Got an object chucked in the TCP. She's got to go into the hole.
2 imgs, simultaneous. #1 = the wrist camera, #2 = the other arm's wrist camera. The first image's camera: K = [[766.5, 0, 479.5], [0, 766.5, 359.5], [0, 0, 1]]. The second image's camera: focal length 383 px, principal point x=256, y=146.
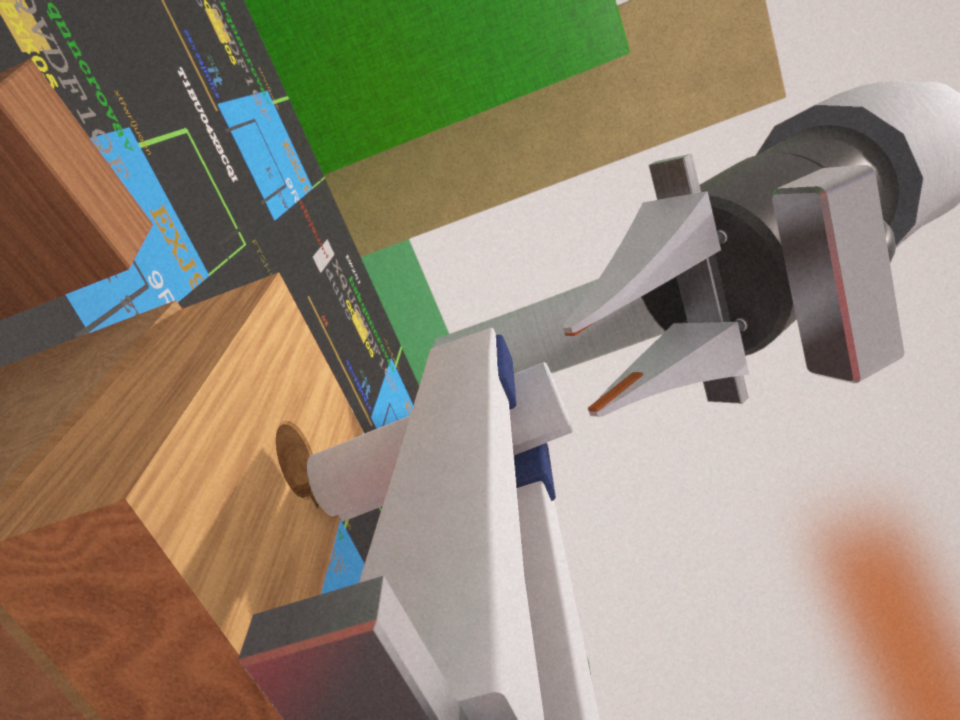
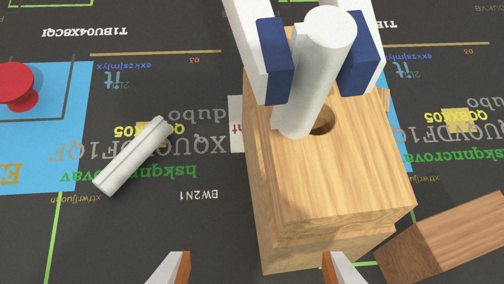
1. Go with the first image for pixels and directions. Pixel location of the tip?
x=321, y=485

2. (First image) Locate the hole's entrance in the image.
x=297, y=459

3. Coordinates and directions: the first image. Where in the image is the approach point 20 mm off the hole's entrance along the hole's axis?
x=377, y=433

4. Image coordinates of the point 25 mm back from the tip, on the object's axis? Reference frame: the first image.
x=418, y=447

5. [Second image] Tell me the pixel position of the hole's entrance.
x=315, y=116

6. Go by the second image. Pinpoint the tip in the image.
x=293, y=123

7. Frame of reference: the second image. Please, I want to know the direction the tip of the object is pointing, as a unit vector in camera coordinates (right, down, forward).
[-0.08, 0.40, 0.91]

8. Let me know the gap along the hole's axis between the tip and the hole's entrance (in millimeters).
0.7

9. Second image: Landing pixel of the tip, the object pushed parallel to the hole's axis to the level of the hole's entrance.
x=293, y=124

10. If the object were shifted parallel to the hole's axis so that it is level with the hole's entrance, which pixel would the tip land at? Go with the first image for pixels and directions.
x=319, y=486

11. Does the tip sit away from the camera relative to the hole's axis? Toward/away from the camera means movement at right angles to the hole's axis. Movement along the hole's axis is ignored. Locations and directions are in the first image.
yes

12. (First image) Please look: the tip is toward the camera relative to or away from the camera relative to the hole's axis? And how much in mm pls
7.1 mm away

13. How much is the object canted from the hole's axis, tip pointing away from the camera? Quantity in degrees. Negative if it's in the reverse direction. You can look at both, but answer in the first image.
-3

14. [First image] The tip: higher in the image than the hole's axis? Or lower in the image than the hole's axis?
lower

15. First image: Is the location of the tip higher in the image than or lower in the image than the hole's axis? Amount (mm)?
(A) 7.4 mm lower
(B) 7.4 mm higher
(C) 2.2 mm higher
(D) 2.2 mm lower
A

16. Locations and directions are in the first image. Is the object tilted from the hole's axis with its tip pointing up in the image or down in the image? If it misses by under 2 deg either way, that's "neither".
down

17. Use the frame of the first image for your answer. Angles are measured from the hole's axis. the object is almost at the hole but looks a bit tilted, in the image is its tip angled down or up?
its tip is angled down.

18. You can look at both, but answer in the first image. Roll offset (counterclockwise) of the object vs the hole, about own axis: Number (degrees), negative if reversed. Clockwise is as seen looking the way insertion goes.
1

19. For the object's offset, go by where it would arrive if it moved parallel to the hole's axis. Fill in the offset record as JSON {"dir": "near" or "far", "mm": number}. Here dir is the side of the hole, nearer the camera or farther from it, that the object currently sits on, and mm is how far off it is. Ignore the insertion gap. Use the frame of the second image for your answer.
{"dir": "near", "mm": 6.6}

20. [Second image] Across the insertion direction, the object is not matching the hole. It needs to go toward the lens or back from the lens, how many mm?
Back from the lens, 6.6 mm.
